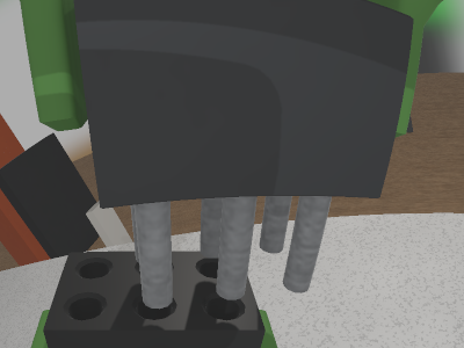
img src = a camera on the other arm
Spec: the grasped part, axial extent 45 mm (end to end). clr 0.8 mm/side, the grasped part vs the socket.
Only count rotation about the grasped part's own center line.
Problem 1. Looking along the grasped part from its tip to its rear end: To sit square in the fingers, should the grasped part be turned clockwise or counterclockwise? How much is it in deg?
7.5° counterclockwise
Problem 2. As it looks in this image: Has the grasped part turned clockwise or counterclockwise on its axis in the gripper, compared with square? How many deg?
7.5° counterclockwise
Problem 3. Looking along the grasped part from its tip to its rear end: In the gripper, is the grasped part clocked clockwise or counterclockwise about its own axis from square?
clockwise
